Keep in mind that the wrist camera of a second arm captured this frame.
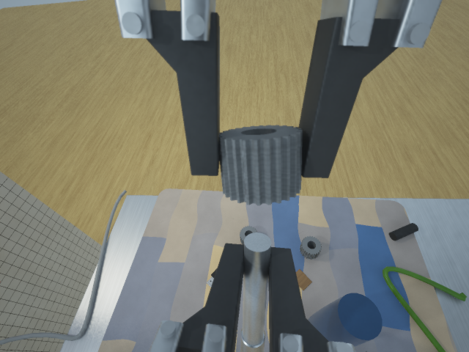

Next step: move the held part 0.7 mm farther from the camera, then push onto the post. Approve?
Not yet. Swing the held part's tail end 4.9° right and 6.6° closer to the camera, pivoting on its leading end. Then make that move, and guide it straight on.
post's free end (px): x=257, y=241
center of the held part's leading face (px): x=261, y=187
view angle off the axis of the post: 47.3°
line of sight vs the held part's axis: 66.9°
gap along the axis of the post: 28.1 mm
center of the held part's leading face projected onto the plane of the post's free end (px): x=258, y=243
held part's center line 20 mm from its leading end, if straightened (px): x=263, y=137
